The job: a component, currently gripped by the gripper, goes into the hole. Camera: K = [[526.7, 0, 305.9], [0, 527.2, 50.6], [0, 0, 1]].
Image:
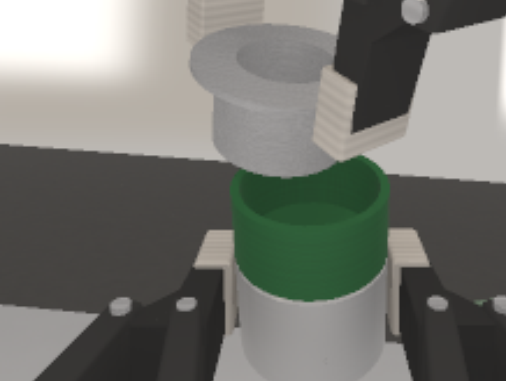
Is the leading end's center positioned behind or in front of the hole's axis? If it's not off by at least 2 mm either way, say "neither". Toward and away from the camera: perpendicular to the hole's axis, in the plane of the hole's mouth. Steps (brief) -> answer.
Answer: Leading end at (278, 135), hole at (309, 182)
Gap along the axis ≈ 9.6 mm
Pushed straight in, it lands at (280, 165)
Its miss has a component of 18.1 px away from the viewer
Scale that way ≈ 1.86 px/mm
Offset = 18.1 / 1.86 = 9.7 mm
Answer: behind
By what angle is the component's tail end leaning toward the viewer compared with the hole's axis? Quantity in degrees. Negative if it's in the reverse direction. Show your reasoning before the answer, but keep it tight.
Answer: Leading end at (278, 135)
20 mm back along its center line: (285, 72)
If it were straight, that would be at (276, 68)
The difference has a component of 2.9 px toward the viewer
At about 1.24 px/mm, that's 2.9 / 1.24 = 2.3 mm
Its tail end leans asin(2.3 / 20) = 7° that way, so its leading end points away from the viewer
Answer: 7
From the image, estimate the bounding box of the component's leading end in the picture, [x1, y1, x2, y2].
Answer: [212, 102, 344, 177]
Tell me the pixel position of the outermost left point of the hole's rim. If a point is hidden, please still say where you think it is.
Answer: (239, 185)
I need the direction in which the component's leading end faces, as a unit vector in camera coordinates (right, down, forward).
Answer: [-0.11, 0.91, 0.40]
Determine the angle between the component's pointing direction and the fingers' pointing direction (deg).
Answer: 0 degrees
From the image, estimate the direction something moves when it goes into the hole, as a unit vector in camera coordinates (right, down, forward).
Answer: [0.02, 0.95, 0.30]
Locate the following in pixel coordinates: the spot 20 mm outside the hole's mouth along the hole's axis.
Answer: (308, 115)
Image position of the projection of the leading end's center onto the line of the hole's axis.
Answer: (309, 150)
